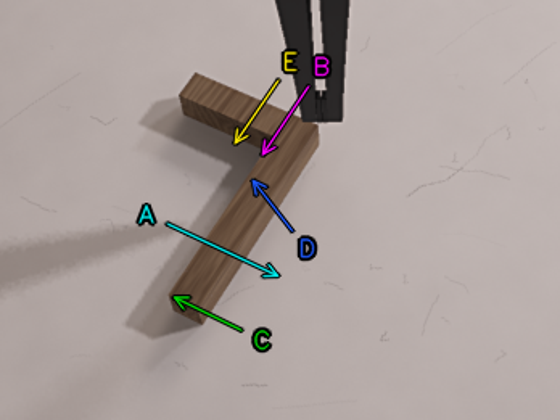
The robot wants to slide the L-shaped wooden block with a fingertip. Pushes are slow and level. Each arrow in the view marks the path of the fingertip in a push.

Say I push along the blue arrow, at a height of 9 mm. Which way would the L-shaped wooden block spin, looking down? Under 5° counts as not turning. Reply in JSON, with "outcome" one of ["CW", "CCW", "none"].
{"outcome": "none"}
